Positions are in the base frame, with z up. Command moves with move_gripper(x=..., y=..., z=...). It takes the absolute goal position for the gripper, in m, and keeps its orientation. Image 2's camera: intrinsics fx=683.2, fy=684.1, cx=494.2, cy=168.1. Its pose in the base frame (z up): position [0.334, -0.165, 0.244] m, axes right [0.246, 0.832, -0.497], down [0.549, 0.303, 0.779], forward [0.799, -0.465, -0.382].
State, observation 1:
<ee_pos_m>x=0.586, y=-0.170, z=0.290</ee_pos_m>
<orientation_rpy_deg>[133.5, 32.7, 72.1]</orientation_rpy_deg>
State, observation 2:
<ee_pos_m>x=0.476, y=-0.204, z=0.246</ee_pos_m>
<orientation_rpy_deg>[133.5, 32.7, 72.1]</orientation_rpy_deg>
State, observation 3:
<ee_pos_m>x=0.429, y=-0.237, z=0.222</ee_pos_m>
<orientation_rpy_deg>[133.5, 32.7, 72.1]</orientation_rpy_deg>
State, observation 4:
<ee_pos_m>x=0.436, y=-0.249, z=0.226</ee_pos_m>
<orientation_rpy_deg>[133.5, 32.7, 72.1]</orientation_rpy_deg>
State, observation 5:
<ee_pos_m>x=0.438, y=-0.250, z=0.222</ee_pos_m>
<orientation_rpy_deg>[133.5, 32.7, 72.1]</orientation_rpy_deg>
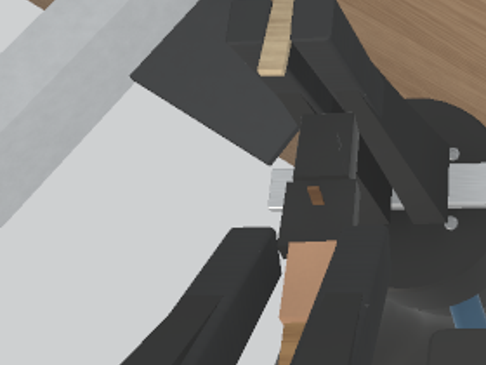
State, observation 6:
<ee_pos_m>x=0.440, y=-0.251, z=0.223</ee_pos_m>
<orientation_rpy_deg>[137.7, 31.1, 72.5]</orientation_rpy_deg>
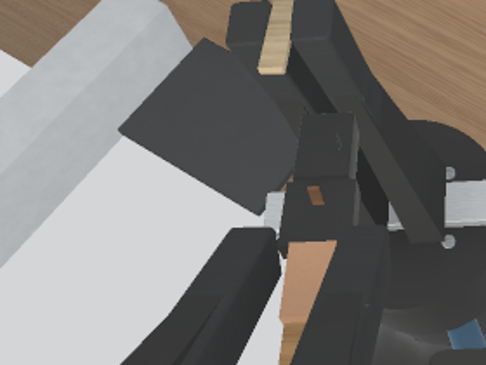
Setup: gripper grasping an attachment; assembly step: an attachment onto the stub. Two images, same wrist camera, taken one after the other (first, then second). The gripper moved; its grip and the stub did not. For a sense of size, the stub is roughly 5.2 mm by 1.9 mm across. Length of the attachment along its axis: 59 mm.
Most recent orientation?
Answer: [137.7, 31.1, 72.5]
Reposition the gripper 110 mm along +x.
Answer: move_gripper(x=0.550, y=-0.251, z=0.223)
